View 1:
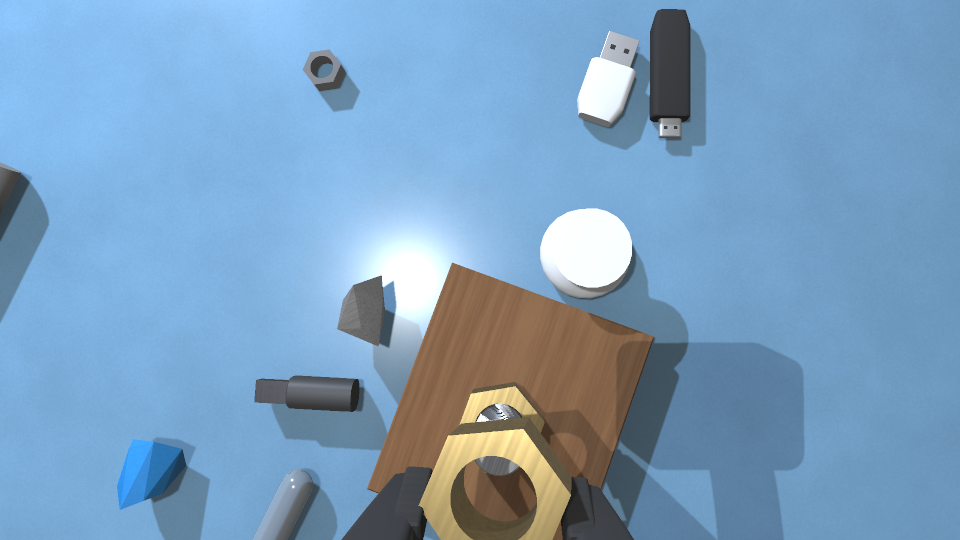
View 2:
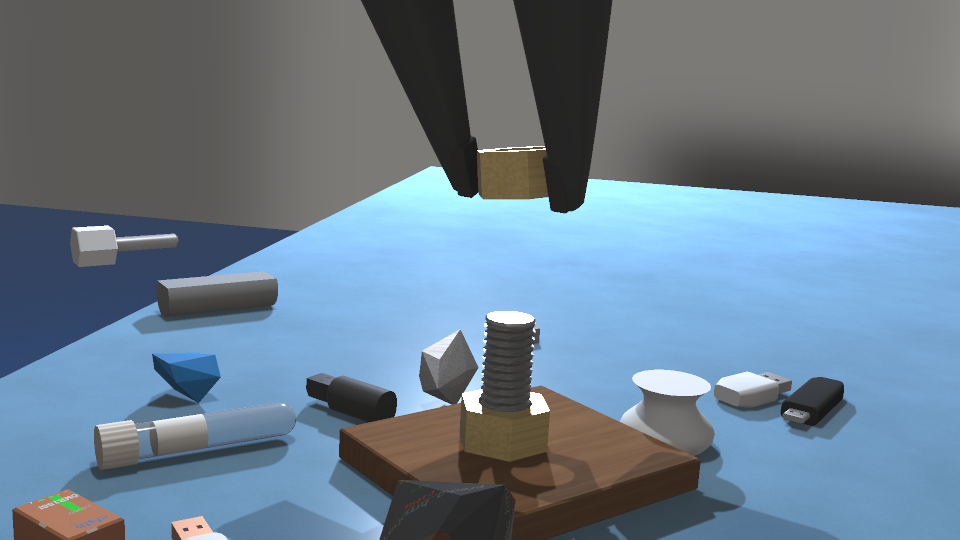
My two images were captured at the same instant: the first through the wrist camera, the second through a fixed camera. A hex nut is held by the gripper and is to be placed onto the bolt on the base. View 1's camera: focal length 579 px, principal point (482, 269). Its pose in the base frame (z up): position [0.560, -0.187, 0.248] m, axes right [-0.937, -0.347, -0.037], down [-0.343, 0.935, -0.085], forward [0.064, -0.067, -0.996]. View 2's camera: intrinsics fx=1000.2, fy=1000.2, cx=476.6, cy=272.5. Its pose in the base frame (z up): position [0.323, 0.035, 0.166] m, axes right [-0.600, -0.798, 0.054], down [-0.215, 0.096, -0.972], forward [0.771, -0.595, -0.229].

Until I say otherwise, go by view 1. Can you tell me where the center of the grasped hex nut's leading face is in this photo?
(502, 481)
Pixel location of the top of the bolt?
(499, 448)
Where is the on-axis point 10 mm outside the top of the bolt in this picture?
(498, 456)
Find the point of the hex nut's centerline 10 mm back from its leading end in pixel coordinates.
(495, 495)
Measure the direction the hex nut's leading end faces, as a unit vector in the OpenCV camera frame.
[0.16, 0.08, 0.98]
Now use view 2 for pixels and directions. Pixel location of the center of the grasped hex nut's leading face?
(523, 195)
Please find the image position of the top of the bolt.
(510, 317)
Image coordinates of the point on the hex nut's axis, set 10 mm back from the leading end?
(521, 161)
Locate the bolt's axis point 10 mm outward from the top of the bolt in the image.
(512, 285)
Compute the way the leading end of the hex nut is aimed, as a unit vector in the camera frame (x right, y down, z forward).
[0.05, 0.99, 0.16]
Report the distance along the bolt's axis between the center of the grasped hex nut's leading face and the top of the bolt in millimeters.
37.6 mm
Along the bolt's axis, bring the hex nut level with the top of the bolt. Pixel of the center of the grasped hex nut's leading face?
(515, 316)
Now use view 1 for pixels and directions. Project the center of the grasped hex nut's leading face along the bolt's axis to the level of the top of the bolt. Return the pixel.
(502, 443)
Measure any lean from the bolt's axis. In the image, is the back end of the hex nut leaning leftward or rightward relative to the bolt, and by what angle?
Leftward, 7°
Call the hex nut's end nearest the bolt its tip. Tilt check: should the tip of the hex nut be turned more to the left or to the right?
left
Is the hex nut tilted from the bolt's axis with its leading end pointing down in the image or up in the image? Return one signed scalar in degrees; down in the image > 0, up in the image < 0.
0
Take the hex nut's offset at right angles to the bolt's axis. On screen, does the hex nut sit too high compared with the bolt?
Yes
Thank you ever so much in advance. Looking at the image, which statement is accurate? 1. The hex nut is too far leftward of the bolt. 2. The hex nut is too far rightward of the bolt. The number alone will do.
2
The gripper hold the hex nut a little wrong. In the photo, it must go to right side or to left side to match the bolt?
Left side
